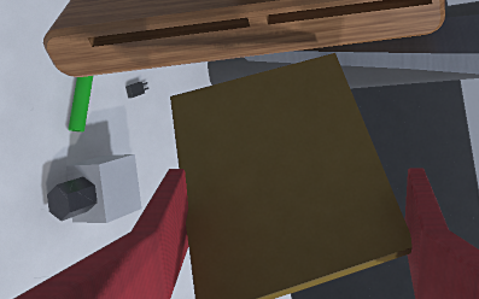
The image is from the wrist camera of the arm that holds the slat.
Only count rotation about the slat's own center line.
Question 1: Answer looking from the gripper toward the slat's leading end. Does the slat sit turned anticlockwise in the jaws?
yes

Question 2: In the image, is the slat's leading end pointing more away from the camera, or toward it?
away

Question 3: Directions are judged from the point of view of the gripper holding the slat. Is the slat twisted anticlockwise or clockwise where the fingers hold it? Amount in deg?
anticlockwise, 4°

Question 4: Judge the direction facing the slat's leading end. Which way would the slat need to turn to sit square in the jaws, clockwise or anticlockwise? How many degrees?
anticlockwise, 4°

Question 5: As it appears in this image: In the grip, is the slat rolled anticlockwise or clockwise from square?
anticlockwise
